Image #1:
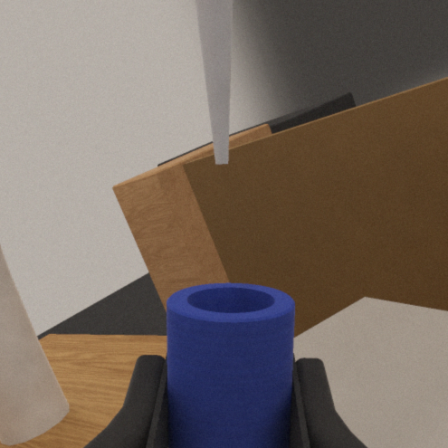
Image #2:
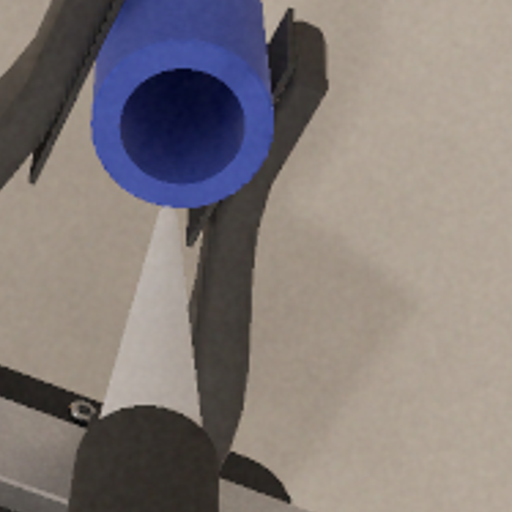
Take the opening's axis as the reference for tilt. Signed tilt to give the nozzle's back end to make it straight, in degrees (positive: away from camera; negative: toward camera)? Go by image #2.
+4°
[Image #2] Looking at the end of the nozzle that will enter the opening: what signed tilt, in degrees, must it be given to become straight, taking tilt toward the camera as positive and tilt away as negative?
4°
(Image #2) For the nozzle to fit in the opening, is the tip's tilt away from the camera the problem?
Yes
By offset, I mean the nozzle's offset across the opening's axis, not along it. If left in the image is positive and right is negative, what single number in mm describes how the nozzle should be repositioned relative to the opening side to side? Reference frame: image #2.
-1.8 mm
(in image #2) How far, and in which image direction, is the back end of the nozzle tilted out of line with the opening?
2° to the left
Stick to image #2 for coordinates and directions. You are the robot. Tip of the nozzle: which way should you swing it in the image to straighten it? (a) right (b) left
b
